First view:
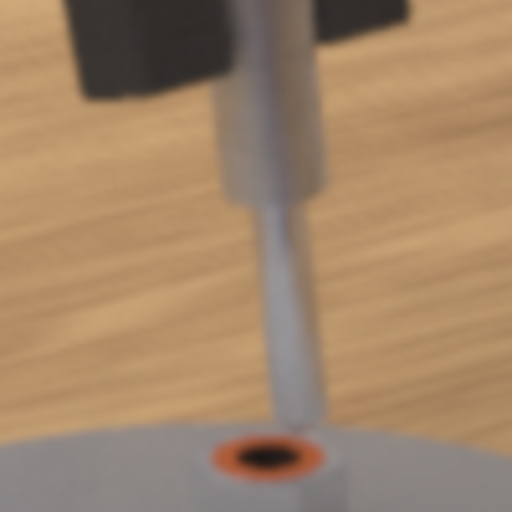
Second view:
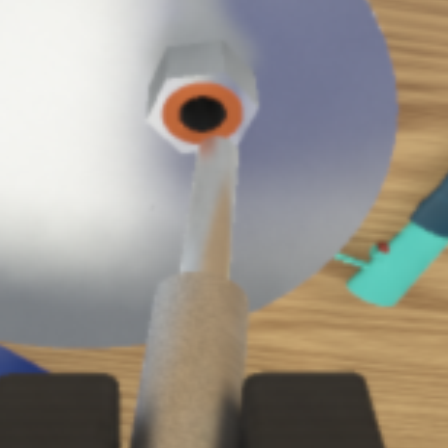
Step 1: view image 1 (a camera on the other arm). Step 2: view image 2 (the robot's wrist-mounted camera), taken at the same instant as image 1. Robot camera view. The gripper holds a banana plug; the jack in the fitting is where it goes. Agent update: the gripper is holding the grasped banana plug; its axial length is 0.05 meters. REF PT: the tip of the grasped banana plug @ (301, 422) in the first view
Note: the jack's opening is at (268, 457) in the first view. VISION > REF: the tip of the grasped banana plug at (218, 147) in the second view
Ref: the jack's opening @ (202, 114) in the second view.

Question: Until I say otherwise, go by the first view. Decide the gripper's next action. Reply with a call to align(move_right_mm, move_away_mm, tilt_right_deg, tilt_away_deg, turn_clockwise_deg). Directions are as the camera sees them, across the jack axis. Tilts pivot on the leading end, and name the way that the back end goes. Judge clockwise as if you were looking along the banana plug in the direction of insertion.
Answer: align(-2.4, 0.3, 5, 4, 0)
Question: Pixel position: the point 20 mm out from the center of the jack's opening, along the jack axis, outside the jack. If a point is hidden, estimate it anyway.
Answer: (263, 188)
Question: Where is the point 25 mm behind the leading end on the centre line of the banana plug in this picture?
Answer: (264, 90)
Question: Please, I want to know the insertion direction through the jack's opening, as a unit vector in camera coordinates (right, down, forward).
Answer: [0.04, 0.94, 0.35]
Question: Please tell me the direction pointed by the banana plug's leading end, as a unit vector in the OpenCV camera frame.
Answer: [0.13, 0.90, 0.41]
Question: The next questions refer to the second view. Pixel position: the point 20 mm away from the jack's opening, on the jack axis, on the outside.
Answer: (208, 280)
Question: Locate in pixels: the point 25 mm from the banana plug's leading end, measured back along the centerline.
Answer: (192, 385)
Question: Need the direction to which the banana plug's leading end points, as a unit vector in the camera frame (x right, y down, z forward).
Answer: [0.09, -0.54, 0.83]
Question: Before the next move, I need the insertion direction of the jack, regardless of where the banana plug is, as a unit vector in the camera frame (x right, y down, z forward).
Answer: [-0.02, -0.55, 0.83]
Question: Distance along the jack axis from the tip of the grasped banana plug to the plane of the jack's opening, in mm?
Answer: 2.8 mm
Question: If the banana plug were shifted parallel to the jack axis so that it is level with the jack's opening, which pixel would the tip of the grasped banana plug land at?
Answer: (217, 128)
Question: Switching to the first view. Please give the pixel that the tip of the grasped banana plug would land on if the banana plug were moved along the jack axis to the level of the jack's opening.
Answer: (302, 459)
